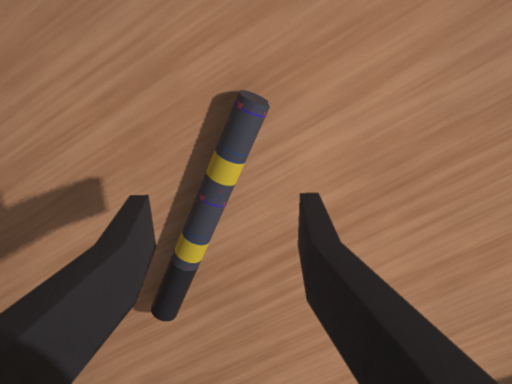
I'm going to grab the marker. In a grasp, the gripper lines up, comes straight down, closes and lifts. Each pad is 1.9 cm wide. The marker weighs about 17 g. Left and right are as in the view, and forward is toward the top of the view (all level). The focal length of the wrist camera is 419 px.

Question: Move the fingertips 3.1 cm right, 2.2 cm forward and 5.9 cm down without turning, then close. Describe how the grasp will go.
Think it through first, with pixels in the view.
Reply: Open fingertips: (250, 103) and (361, 101)
Their height above the table: 2.6 cm
Way in: clear.
Between the pads: nothing. They close 1.0 cm short of it.
Answer: The fingers miss it, and close on air.

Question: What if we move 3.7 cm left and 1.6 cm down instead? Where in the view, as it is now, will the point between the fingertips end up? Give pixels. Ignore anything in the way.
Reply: (123, 197)

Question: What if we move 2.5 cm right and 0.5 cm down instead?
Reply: (302, 212)

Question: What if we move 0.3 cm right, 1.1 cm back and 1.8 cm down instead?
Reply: (236, 222)
